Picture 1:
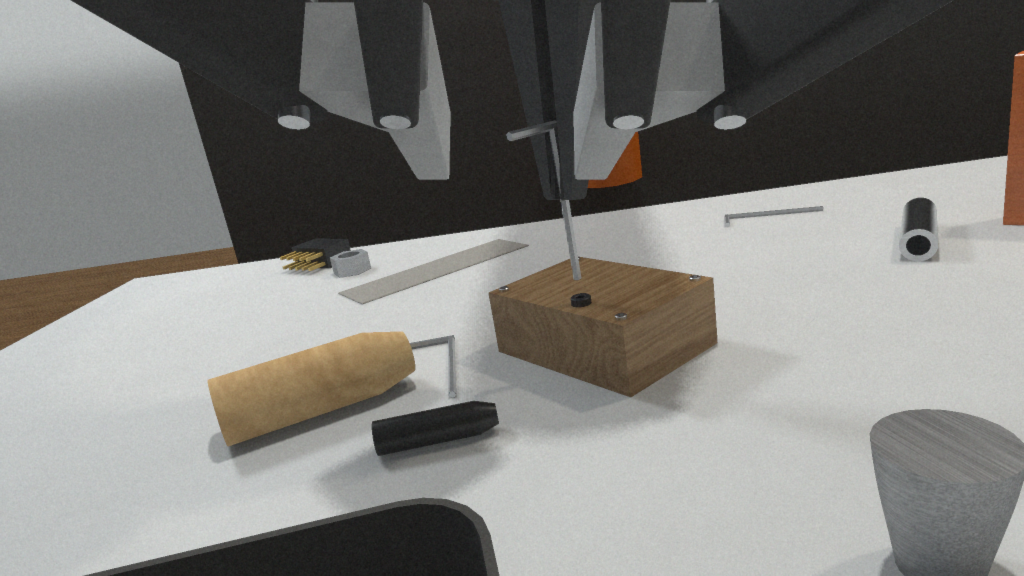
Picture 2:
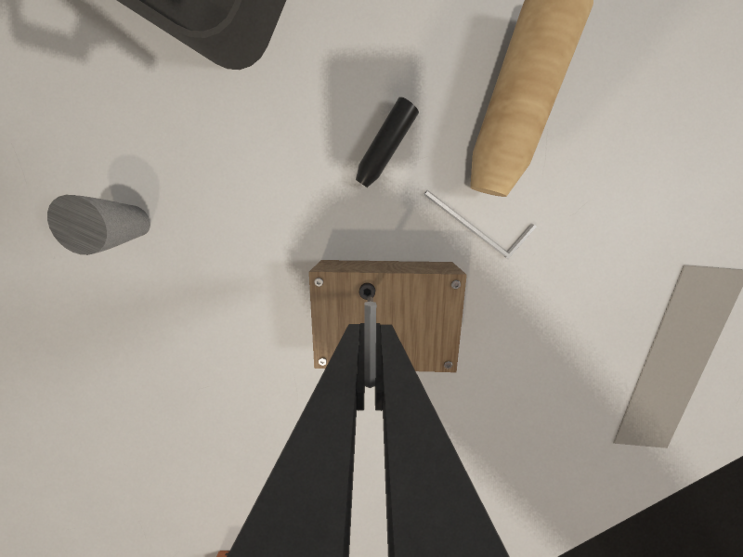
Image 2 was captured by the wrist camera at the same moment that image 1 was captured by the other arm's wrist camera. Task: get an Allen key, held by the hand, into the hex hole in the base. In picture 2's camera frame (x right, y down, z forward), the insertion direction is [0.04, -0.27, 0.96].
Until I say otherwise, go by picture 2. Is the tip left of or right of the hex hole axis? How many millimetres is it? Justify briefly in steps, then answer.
Tip at (370,299), hex hole at (367,292)
Gap along the axis ≈ 6.9 mm
Pushed straight in, it lands at (370,295)
Its miss has a component of 4.2 px right
Scale that way ≈ 1.87 px/mm
Offset = 4.2 / 1.87 = 2.2 mm
So: Right, 2.2 mm
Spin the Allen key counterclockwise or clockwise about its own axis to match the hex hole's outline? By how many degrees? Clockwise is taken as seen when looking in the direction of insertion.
Can't tell exactly from this view: probably between 8° clockwise and 27° counterclockwise. A closer look or another angle would help.
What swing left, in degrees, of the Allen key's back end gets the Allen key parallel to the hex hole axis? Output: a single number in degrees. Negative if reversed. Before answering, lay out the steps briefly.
Tip at (370,299)
50 mm back along its center line: (370,350)
If it were straight, that would be at (364,350)
The difference has a component of 5.9 px right
At about 2.96 px/mm, that's 5.9 / 2.96 = 2.0 mm
Its back end leans asin(2.0 / 50) = 2° that way, so its tip points left
So: 2
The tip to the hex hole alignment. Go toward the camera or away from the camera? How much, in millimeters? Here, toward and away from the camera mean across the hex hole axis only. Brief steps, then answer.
Picture 2: tip at (370,299), hex hole at (367,292)
Picture 1: tip at (577,279), hex hole at (580,296)
Let g be the gap along the axis, d the offset away from picture 2's camera, and s the offset to the right in picture 2
s ≈ 2.2 mm
In picture 2 it looks 3.4 mm out along the axis: 0.32 g + 0.95 d - 0.02 s = 3.4
In picture 1 it looks 7.4 mm out along the axis: 0.94 g + 0.2 d + 0.27 s = 7.4
Solving: g = 7.0 mm, d = 1.3 mm
So: Toward, 1.3 mm
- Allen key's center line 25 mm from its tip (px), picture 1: (568,222)
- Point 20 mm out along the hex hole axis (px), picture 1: (574,251)
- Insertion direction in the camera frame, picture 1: [0.16, 0.94, 0.31]
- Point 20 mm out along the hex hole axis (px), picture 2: (364,306)
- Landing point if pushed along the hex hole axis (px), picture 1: (579,294)
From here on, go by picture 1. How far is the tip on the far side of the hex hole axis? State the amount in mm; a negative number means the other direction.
2.6
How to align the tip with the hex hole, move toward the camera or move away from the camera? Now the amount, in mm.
Toward, 2.6 mm
